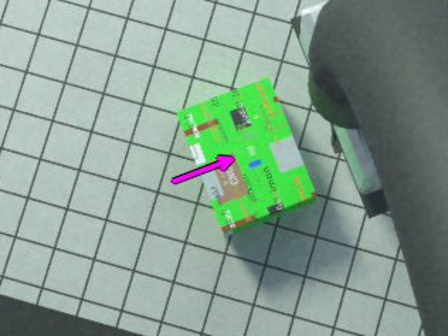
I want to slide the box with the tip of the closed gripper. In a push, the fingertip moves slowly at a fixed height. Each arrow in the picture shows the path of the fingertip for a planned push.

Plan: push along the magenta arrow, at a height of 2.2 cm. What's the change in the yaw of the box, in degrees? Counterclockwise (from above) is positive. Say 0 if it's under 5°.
0

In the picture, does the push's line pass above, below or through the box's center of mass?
Through it

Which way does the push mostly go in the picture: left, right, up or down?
right

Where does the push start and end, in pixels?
From [174, 181] to [231, 159]
